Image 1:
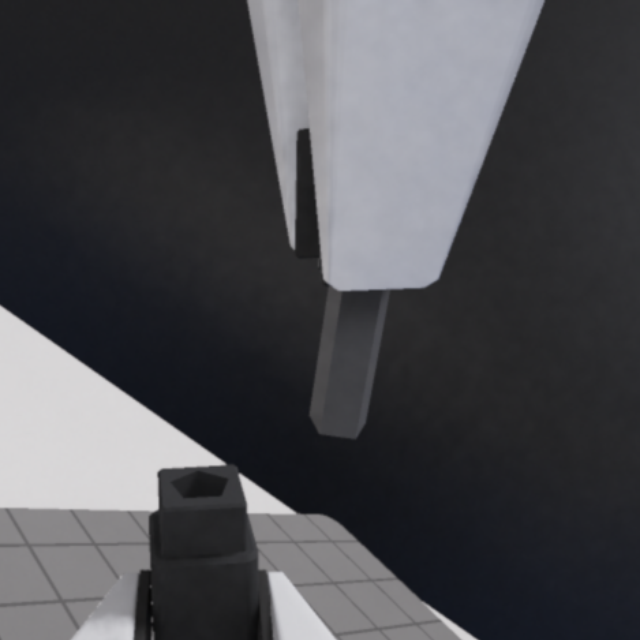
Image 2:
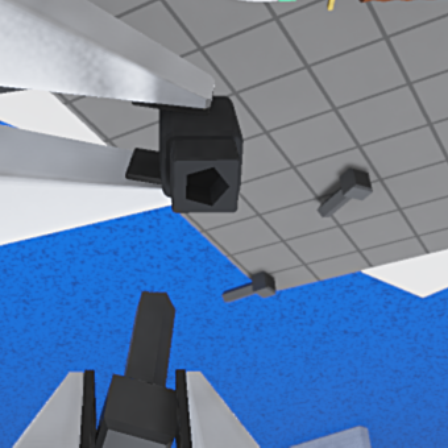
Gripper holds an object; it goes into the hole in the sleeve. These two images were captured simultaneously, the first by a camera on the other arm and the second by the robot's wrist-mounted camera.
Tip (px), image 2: x=155, y=304
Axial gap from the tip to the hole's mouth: 12 mm
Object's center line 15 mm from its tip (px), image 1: x=356, y=313
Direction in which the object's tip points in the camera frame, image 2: [0.16, -0.52, 0.84]

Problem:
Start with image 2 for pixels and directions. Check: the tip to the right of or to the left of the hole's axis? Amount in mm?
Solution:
Left, 11 mm

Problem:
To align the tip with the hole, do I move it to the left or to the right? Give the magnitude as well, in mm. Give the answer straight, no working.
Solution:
Right, 11 mm
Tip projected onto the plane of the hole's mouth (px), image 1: x=334, y=511

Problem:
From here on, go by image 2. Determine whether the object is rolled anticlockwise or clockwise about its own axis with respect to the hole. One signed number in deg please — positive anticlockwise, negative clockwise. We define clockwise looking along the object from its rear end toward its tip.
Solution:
-13

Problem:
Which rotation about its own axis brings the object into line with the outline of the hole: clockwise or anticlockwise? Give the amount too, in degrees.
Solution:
Anticlockwise, 13°
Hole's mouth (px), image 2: x=205, y=186
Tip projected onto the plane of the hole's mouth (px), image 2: x=153, y=262
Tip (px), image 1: x=337, y=423
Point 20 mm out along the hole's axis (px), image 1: x=197, y=346

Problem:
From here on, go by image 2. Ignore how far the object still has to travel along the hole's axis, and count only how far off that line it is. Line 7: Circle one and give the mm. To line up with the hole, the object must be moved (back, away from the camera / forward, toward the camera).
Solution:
Forward, toward the camera, 15 mm

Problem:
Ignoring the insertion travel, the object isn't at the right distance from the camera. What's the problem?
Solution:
It's too far from the camera.
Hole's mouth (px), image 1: x=200, y=484
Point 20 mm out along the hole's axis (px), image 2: x=217, y=253
